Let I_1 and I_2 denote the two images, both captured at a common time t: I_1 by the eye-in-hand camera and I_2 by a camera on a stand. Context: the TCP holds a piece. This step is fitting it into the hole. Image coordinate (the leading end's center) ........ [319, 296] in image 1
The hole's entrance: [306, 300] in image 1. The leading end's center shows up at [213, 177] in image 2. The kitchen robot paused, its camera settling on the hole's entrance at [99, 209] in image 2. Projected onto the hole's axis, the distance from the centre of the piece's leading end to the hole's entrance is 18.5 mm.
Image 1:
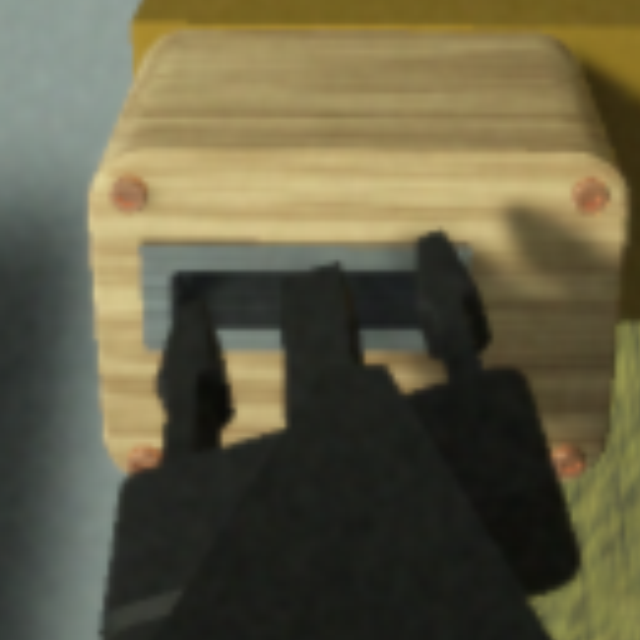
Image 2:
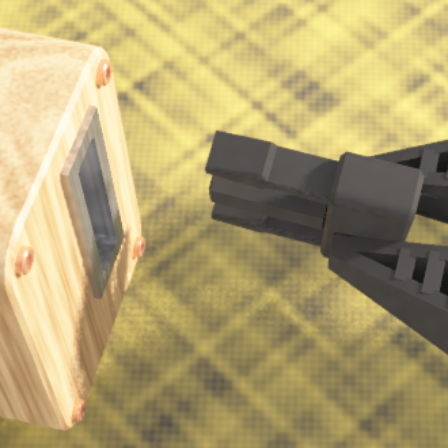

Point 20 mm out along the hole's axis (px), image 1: [297, 412]
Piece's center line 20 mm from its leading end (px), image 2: [311, 202]

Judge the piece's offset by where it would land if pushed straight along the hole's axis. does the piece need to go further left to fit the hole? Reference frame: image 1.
yes

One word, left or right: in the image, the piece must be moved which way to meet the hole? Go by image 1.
left
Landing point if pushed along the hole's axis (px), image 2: [123, 158]
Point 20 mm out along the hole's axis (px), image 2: [200, 230]
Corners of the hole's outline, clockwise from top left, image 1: [168, 271], [442, 271], [440, 329], [171, 328]

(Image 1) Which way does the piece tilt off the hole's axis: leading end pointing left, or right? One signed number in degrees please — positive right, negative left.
-5

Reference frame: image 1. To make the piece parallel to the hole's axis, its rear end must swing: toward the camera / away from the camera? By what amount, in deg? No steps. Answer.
Away, 1°
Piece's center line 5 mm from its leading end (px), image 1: [321, 325]
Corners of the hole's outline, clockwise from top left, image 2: [93, 134], [117, 240], [104, 275], [77, 172]

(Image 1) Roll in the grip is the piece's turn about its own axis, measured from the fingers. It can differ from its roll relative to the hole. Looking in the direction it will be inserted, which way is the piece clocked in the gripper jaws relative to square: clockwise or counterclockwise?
Counterclockwise

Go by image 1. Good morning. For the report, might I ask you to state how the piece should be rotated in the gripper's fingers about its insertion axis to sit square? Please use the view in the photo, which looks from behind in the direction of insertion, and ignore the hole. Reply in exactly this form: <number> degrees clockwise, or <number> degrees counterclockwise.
15 degrees clockwise

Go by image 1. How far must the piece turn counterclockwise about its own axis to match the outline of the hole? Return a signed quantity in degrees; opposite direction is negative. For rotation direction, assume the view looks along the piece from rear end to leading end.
-15

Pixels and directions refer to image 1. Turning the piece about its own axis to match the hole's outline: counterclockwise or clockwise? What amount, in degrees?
Clockwise, 15°
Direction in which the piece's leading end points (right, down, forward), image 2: [-0.97, -0.25, -0.01]

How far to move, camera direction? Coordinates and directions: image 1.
14.4 mm away from the camera.

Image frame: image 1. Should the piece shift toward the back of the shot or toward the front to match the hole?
Toward the back
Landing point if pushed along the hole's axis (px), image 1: [324, 203]

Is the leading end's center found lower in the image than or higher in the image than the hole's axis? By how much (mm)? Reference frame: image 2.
Higher, 10.6 mm

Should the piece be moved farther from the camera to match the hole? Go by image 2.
No

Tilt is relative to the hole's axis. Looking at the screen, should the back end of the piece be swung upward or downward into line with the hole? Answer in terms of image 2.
upward

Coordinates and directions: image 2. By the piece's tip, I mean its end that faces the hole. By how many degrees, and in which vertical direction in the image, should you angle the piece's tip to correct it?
3° down
